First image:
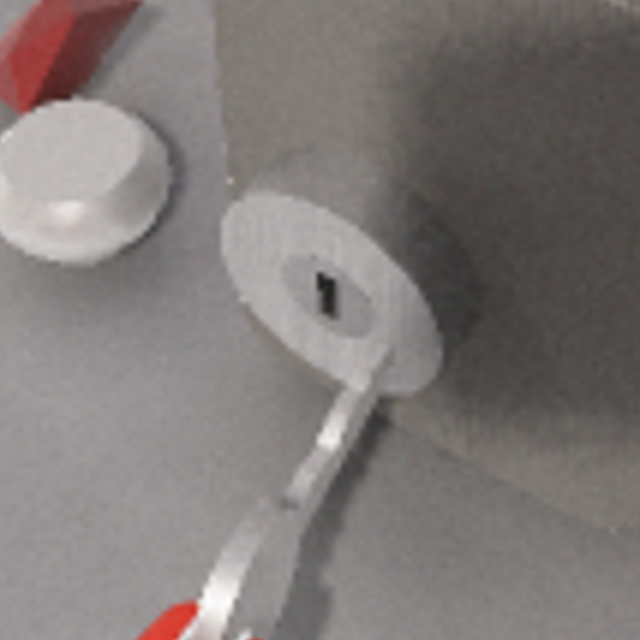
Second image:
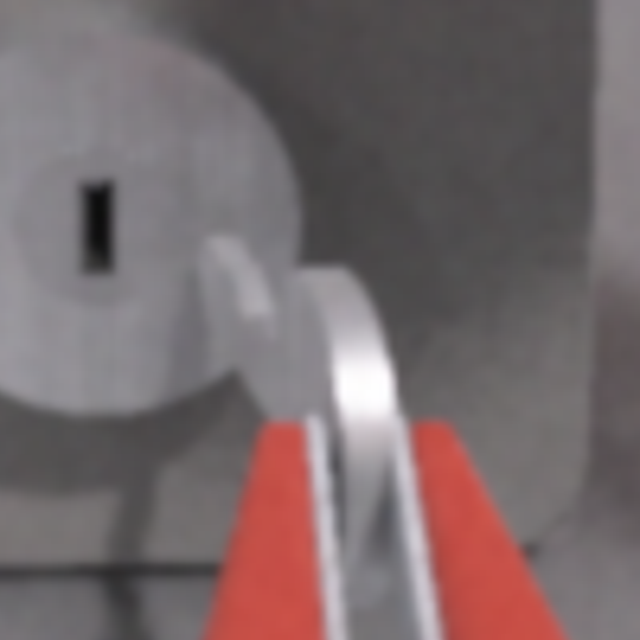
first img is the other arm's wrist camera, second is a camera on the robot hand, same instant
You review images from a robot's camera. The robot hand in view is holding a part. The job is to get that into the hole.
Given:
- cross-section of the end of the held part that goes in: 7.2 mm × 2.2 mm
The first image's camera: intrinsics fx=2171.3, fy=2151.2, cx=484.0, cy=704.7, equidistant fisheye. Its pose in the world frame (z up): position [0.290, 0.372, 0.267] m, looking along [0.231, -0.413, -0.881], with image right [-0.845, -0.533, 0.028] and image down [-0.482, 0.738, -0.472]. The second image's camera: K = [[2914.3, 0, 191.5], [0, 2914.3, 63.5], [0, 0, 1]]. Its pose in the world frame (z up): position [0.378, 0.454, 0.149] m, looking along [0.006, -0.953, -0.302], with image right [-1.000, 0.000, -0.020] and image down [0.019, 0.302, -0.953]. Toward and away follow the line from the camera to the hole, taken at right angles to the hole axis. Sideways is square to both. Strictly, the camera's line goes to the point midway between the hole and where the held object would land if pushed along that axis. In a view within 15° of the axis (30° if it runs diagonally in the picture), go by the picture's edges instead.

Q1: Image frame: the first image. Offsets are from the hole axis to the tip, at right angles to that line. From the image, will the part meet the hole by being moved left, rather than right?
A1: Yes
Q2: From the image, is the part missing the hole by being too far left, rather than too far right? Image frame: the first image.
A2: No
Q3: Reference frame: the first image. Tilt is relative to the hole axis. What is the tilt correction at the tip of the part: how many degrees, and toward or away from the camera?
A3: 8.1° toward the camera
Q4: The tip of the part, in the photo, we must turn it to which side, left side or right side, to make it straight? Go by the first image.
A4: right
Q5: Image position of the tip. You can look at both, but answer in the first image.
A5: (384, 350)
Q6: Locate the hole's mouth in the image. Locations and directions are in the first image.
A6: (328, 296)
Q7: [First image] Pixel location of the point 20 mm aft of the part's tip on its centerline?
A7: (314, 474)
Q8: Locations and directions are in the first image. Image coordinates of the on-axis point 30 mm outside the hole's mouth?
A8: (174, 472)
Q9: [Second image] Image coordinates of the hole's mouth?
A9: (97, 227)
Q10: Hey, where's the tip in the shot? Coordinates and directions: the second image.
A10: (213, 262)
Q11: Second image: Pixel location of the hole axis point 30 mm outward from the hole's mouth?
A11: (83, 385)
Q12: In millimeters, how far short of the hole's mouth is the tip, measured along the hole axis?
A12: 1.7 mm
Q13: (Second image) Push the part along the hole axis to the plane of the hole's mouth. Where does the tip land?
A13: (212, 254)
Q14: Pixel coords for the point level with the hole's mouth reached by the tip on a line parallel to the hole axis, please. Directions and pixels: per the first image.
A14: (392, 341)
